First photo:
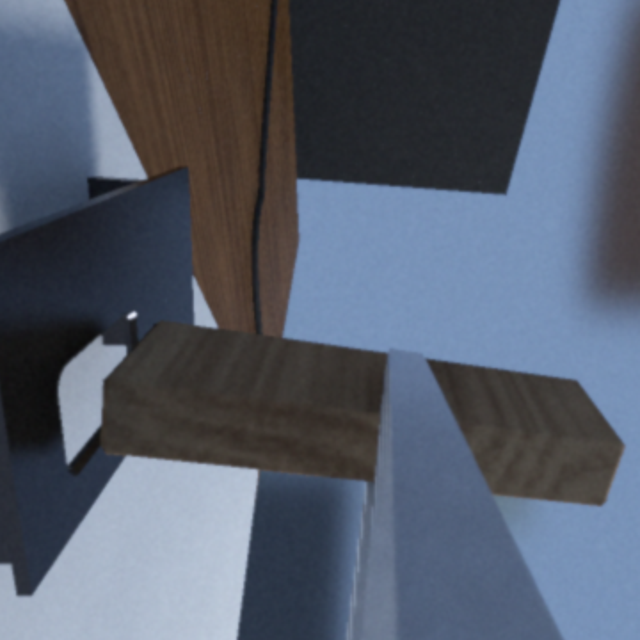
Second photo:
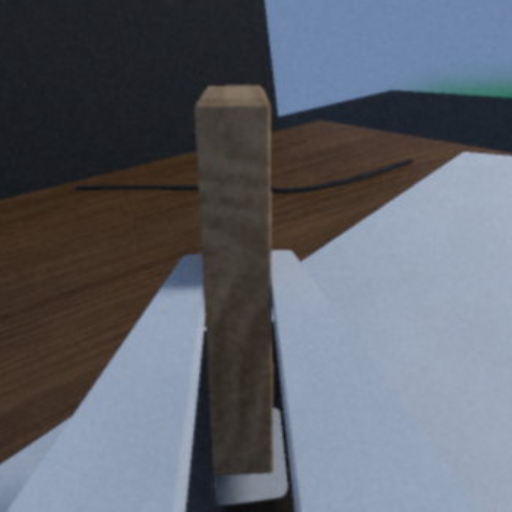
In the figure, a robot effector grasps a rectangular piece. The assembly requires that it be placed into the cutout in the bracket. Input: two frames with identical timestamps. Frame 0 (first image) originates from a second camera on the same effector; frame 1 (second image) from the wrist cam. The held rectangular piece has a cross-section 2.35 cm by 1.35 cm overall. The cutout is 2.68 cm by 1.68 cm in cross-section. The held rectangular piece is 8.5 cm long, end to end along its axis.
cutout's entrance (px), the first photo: (106,384)
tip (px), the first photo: (128,379)
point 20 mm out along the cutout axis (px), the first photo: (228,388)
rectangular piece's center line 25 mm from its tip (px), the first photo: (278,398)
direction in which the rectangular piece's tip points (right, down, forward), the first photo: [-0.97, -0.16, -0.16]
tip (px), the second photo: (243,435)
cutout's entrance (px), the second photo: (249,446)
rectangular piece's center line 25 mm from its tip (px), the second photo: (240,349)
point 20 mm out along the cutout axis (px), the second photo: (238,380)
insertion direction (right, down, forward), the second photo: [0.12, 0.95, 0.28]
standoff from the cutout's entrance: 3.7 mm
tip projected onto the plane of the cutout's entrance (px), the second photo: (245,447)
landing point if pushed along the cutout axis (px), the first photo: (105,379)
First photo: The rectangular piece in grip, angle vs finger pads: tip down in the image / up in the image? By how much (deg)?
1° up
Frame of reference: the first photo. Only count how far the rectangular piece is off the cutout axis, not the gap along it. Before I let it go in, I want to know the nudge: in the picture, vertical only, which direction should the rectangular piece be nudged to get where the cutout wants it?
Down
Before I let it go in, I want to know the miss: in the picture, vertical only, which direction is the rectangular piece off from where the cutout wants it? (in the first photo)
Up
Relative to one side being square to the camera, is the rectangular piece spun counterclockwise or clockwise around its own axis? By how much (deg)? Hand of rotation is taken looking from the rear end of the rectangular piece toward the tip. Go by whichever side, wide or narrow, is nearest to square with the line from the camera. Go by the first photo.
31° counterclockwise
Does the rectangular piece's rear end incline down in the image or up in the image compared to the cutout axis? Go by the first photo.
down
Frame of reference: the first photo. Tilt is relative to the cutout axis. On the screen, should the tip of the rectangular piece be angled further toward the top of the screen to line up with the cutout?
No
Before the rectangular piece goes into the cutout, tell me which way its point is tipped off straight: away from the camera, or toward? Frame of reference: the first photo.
Toward
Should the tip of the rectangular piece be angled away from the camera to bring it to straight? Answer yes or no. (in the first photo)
yes
